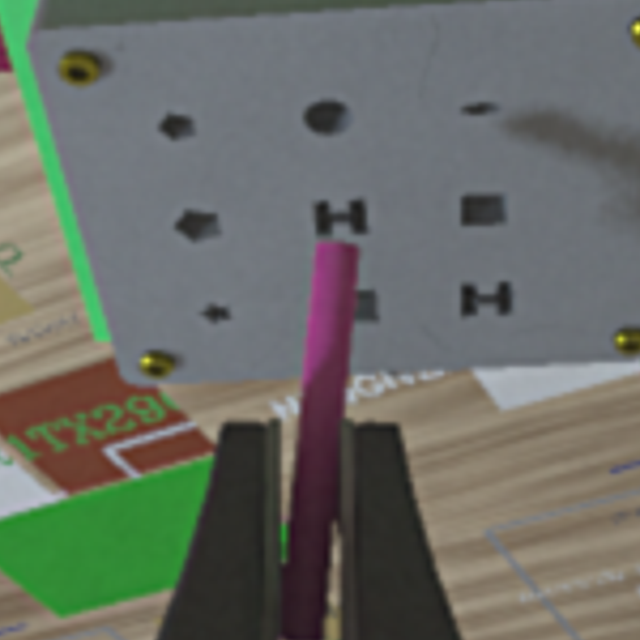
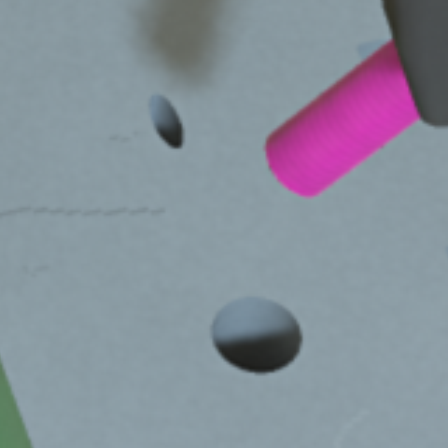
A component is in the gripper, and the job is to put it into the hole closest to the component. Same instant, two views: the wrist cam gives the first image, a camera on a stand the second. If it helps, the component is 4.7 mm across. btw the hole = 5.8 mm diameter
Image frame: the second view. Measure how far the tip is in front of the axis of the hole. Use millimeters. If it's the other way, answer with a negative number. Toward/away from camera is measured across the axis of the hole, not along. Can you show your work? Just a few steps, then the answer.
The second view: tip at [292, 165], hole at [256, 334]
The first view: tip at [338, 243], hole at [328, 118]
Let g be the gap along the axis, d the offset away from the second view's camera, and s the offset to the right in the second view
s ≈ -0.1 mm
In the second view it looks 10.3 mm out along the axis: 0.56 g + 0.83 d = 10.3
In the first view it looks 0.9 mm across the axis (right is positive): 0.9 d - 0.44 s = 0.9
Solving: g = 17.0 mm, d = 1.0 mm
Answer: -1.0

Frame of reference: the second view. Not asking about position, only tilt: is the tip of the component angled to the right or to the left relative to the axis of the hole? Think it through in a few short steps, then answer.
Tip at [292, 165]
10 mm back along its center line: [400, 83]
If it were straight, that would be at [314, 64]
The difference has a component of 88.4 px to the right
At about 17.35 px/mm, that's 88.4 / 17.35 = 5.1 mm
Its rear end leans asin(5.1 / 10) = 31° that way, so its tip points to the left
Answer: Left
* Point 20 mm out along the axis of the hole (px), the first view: [329, 266]
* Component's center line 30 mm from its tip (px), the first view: [306, 576]
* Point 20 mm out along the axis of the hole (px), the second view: [297, 148]
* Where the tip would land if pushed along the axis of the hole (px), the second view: [257, 321]
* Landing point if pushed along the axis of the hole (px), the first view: [336, 120]

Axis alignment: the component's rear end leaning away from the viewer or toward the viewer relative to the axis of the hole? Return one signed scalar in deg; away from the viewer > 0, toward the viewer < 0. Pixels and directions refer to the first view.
31

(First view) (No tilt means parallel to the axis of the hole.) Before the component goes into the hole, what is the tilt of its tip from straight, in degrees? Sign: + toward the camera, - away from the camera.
+31°
